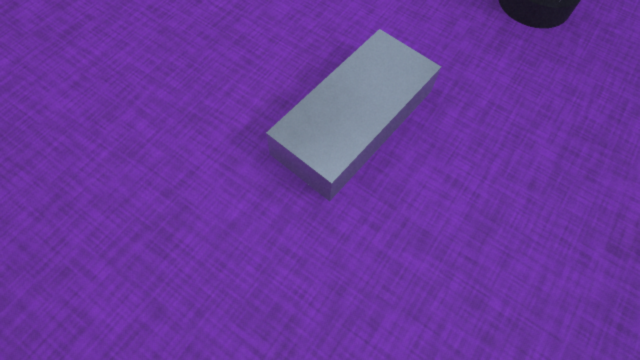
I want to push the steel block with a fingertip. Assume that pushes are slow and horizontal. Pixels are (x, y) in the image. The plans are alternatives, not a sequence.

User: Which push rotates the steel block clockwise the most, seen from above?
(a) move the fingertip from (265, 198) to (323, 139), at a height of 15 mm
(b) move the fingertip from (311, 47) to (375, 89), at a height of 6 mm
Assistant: (b)

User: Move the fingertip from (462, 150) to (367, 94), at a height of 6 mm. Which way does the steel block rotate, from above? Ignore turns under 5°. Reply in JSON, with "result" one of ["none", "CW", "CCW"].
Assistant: {"result": "CCW"}

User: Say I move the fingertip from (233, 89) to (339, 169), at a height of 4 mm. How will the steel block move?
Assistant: It slides, and turns counterclockwise by about 35° (seen from above).

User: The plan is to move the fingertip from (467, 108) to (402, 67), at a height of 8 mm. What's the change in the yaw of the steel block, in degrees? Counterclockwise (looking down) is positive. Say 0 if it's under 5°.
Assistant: 35

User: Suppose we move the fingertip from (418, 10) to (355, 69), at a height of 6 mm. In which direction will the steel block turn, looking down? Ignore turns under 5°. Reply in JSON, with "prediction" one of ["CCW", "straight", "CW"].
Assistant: {"prediction": "CCW"}

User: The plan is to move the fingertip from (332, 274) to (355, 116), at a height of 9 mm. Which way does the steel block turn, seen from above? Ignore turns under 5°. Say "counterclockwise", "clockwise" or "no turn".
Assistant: clockwise

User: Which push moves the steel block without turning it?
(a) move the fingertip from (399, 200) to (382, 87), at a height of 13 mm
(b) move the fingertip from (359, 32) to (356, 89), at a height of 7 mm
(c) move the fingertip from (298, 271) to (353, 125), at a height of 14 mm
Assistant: (c)

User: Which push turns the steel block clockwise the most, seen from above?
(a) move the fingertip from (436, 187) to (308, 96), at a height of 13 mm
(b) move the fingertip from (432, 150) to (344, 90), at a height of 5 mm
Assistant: (a)
